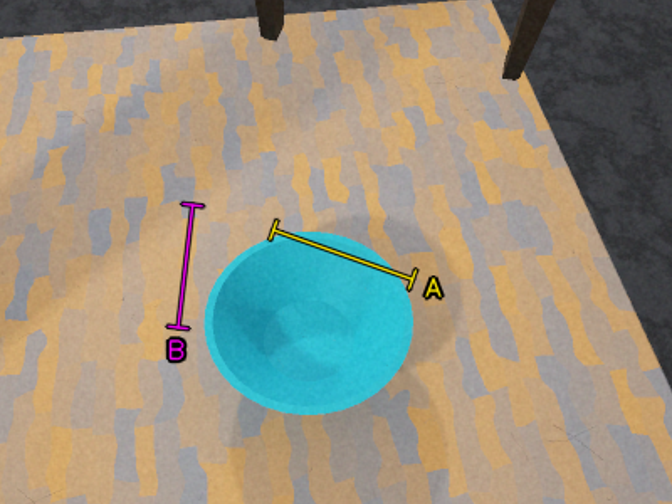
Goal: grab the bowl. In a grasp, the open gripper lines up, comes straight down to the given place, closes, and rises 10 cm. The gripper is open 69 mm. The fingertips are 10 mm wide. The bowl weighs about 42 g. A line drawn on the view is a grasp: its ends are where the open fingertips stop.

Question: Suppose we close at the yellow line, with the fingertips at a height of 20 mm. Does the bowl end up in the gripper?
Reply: No.
